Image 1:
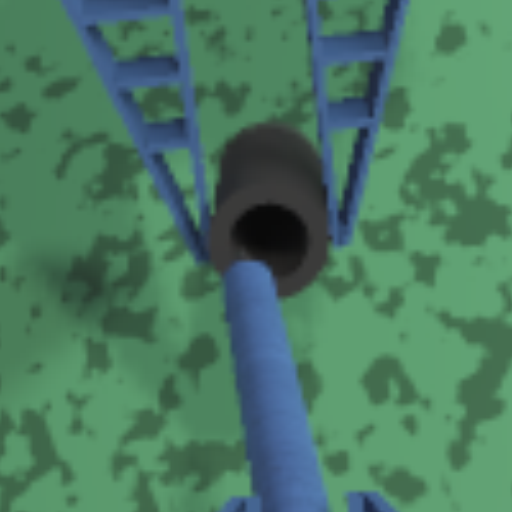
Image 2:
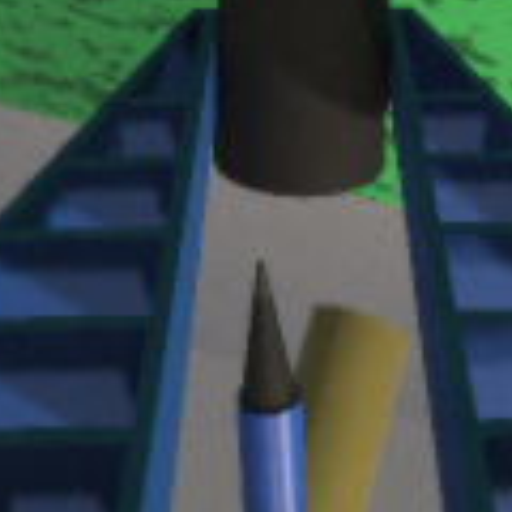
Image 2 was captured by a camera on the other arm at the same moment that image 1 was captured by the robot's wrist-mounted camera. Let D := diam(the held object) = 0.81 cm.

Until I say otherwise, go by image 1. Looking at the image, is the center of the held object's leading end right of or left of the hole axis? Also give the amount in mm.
4.8 mm left
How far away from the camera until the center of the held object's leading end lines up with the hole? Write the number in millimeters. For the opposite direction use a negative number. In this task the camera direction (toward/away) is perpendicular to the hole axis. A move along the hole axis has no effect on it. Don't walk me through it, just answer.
2.0
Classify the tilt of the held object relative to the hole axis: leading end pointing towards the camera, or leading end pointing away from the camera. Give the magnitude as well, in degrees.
1 deg towards
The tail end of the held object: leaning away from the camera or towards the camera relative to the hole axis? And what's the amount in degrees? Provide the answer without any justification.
1 deg away
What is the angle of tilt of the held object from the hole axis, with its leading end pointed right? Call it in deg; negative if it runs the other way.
-5
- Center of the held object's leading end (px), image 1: (240, 249)
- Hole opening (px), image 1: (269, 242)
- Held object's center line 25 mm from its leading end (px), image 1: (250, 301)
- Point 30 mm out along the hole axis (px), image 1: (268, 297)
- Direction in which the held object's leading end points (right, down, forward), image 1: [-0.12, -0.24, 0.96]
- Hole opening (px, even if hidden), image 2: (299, 159)
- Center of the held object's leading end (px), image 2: (260, 261)
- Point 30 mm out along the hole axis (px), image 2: (292, 390)
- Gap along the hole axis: 11.8 mm
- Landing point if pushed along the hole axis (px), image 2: (263, 167)
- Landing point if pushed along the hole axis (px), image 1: (242, 229)
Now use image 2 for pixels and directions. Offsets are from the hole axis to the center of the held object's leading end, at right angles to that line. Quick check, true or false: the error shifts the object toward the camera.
True
